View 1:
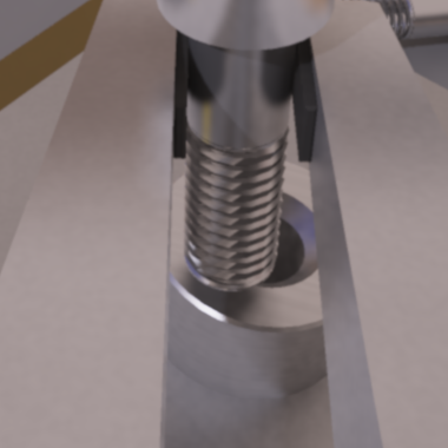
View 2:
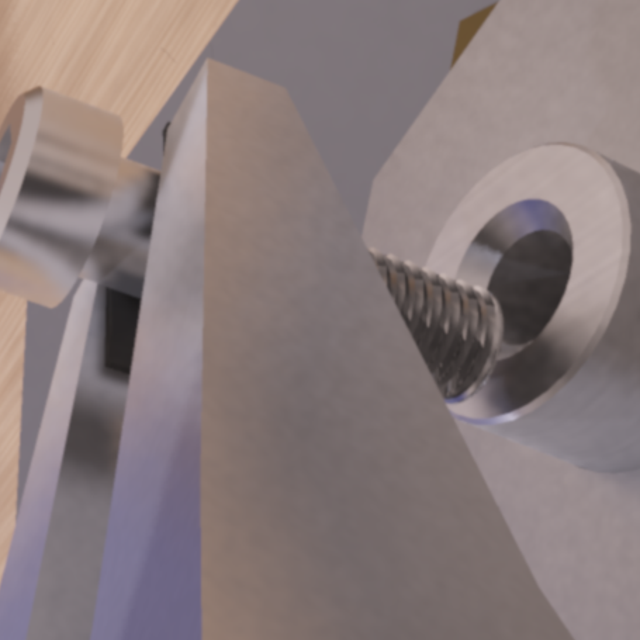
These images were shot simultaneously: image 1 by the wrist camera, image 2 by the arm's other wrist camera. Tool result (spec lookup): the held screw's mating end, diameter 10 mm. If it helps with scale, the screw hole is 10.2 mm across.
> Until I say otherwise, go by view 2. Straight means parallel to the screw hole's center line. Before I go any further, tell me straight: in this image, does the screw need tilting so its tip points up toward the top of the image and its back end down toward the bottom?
No
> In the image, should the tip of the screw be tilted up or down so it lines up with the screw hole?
down
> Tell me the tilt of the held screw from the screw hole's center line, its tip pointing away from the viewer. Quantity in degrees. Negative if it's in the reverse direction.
-6
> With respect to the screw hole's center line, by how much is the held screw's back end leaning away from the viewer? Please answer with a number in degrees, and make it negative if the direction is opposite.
6
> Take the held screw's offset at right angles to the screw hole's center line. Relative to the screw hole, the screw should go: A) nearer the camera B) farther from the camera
B
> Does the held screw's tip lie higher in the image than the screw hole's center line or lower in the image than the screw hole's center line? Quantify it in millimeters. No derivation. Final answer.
Lower, 6 mm
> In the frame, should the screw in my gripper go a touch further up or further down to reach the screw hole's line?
up
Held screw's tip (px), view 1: x=229, y=256
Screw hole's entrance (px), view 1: x=262, y=234
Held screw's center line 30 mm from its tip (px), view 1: x=242, y=30
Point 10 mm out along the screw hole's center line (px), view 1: x=276, y=174
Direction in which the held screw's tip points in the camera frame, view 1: [0.01, 0.81, 0.59]
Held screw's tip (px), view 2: x=468, y=347
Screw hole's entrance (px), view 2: x=508, y=278
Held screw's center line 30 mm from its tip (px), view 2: x=127, y=226
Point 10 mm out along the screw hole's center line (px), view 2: x=410, y=236
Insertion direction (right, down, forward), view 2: [0.89, 0.36, 0.27]
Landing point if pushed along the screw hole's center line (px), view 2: x=494, y=358
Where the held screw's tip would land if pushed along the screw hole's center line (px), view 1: x=226, y=272
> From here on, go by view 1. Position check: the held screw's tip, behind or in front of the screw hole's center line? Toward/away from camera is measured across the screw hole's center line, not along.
In front
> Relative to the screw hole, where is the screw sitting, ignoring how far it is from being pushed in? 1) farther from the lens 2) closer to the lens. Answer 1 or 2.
2
